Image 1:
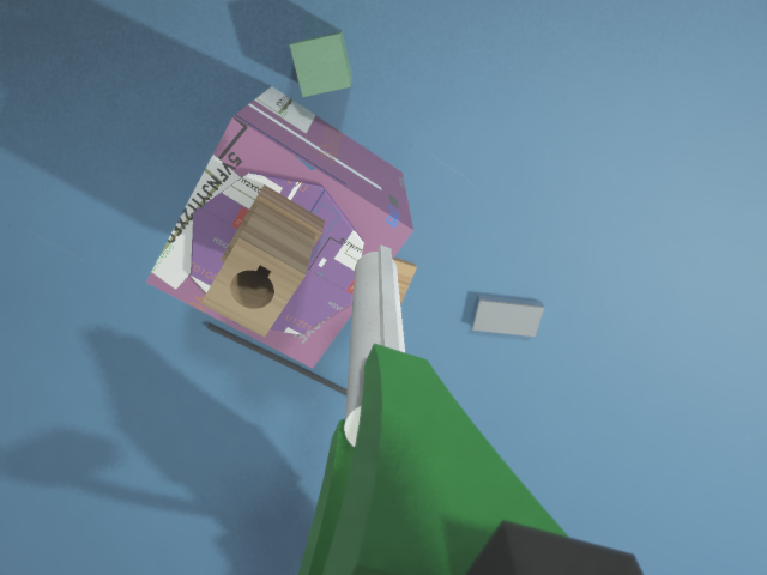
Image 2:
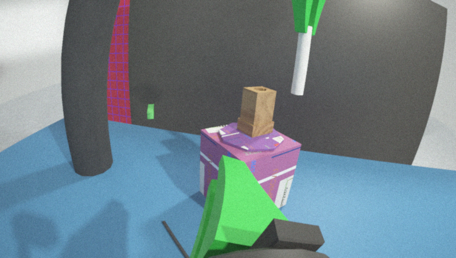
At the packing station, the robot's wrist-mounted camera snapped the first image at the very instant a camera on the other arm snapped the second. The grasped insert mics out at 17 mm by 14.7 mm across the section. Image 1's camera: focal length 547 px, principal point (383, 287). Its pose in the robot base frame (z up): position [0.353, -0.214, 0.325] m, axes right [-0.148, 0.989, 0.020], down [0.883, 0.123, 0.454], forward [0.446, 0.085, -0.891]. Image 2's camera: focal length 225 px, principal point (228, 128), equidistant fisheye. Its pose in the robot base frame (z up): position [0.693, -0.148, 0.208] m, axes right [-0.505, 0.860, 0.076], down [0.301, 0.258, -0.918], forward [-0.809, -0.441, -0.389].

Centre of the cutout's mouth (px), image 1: (252, 289)
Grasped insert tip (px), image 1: (375, 270)
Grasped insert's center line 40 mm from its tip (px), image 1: (376, 331)
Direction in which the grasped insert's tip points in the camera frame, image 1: [-0.02, -0.45, 0.89]
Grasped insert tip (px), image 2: (296, 93)
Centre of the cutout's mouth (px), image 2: (259, 89)
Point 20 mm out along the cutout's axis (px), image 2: (261, 72)
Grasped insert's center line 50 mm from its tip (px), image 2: (302, 51)
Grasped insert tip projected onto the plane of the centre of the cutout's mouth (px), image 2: (296, 94)
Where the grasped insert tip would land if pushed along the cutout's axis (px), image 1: (375, 269)
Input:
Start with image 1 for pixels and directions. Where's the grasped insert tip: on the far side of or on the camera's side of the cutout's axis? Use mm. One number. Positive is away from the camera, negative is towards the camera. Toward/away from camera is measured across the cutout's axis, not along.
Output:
-18.0
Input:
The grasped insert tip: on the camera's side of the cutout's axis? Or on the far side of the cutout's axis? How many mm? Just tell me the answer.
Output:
Camera's side, 18.0 mm
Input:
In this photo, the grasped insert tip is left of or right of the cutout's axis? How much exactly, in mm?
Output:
Right, 40.6 mm
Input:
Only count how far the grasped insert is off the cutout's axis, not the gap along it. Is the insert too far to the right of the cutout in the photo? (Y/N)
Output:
Y
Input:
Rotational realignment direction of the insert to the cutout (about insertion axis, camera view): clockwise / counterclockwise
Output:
clockwise
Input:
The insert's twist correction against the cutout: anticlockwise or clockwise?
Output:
The twist correction is clockwise.
